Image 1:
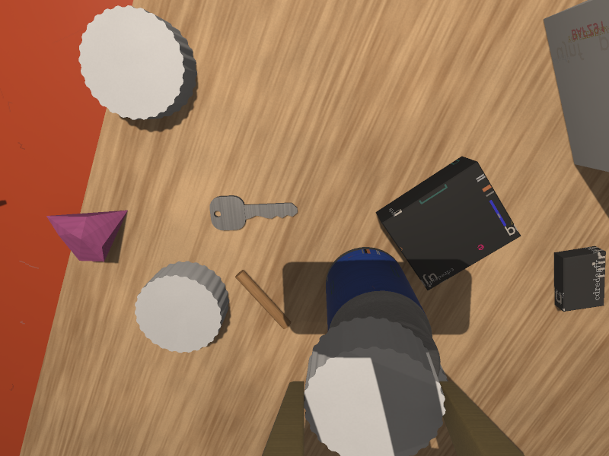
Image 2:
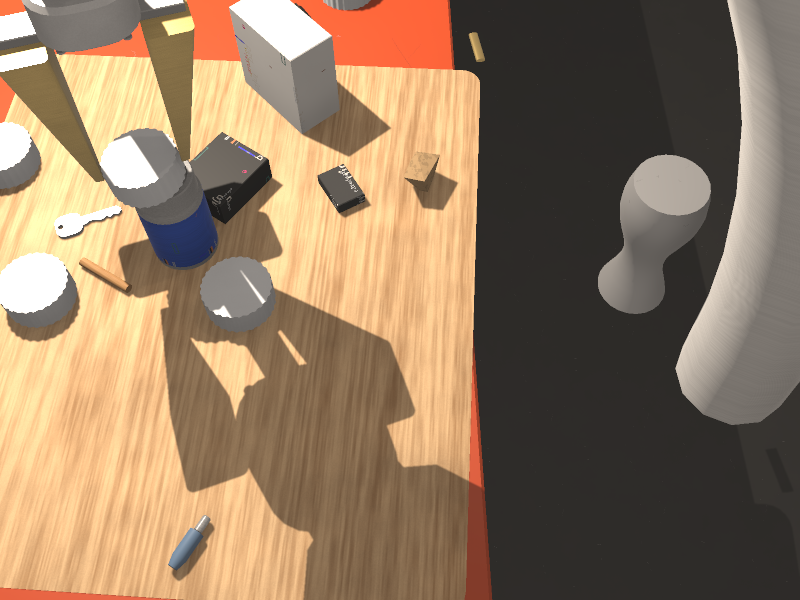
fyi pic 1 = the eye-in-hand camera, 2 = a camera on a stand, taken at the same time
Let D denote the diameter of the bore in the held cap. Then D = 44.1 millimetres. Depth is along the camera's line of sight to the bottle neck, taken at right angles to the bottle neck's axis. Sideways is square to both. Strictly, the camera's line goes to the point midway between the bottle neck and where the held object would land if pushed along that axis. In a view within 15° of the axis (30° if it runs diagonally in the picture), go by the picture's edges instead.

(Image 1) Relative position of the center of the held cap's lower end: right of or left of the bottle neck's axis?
left
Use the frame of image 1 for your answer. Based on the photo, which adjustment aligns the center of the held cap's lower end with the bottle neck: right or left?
right
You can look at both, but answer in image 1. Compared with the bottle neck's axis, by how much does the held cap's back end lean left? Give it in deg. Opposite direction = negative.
3.5
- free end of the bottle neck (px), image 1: (387, 368)
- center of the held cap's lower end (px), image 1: (369, 371)
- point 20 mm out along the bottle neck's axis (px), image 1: (397, 403)
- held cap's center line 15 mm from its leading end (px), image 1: (371, 397)
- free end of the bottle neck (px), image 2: (160, 175)
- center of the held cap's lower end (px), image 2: (148, 177)
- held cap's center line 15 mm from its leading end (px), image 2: (141, 163)
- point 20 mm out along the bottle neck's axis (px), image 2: (152, 156)
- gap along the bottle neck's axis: 1.9 mm
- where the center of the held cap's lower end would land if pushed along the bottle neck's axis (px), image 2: (149, 179)
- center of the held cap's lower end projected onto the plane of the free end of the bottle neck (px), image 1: (368, 368)
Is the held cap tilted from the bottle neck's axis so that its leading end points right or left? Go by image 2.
right
